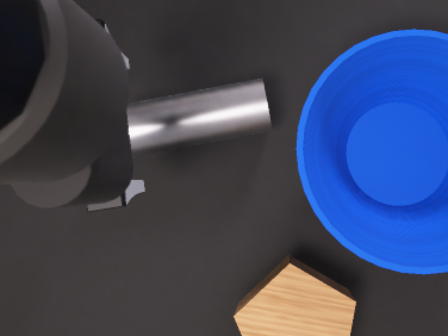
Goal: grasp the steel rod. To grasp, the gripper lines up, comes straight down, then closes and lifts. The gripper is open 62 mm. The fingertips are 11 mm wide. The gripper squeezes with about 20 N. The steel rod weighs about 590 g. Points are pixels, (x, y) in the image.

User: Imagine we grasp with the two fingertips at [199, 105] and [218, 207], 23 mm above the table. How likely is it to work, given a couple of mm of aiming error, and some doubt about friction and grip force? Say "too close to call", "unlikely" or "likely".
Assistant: unlikely
